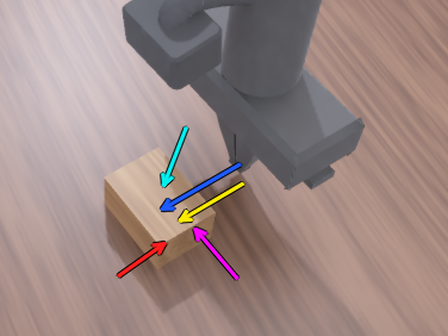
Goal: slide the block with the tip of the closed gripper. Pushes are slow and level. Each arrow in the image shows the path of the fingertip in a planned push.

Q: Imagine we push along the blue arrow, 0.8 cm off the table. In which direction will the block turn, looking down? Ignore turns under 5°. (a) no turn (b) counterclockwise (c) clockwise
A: a
